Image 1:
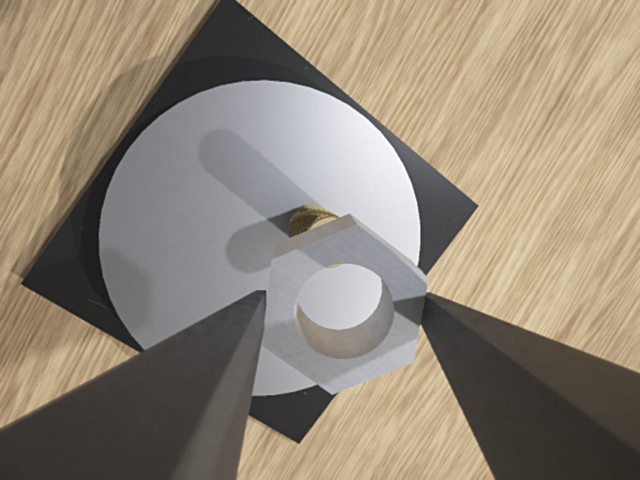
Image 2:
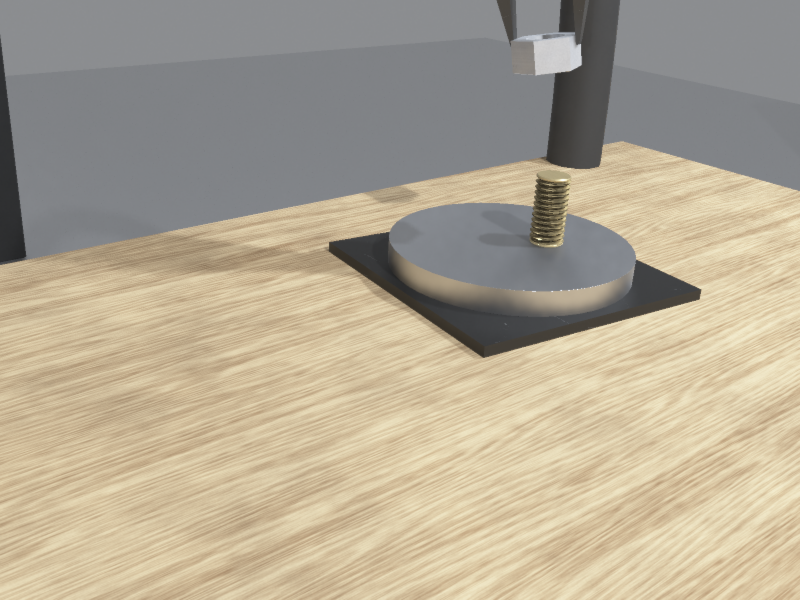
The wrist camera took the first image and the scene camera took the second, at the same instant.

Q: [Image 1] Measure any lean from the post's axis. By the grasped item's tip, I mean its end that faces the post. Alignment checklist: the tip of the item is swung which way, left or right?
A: right

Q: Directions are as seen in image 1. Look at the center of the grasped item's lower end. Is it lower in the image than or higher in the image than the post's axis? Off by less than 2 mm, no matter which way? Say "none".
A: none

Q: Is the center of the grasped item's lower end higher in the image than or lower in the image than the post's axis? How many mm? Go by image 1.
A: 0.4 mm lower

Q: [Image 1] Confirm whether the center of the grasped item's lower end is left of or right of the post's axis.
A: Left

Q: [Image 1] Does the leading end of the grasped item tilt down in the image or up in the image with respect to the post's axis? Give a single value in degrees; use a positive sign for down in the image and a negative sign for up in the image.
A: 0
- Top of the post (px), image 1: (330, 242)
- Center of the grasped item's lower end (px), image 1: (338, 288)
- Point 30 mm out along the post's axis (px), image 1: (348, 257)
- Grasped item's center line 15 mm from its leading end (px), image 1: (342, 305)
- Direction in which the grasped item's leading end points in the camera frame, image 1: [-0.01, -0.20, 0.98]
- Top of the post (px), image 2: (554, 174)
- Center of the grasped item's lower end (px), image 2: (547, 69)
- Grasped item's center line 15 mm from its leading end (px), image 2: (545, 45)
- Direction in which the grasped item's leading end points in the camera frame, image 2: [0.11, 0.93, 0.35]
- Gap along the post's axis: 68.1 mm
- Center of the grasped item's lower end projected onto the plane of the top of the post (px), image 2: (535, 172)
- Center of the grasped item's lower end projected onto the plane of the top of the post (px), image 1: (301, 244)

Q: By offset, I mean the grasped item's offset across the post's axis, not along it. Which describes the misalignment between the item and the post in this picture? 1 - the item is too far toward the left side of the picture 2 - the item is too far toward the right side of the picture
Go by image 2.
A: 1

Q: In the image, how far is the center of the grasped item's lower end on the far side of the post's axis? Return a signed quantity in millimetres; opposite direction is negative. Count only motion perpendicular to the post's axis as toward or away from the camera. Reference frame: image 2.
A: 1.8

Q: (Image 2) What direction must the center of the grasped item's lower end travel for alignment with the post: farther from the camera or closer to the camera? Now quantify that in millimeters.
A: 1.8 mm closer
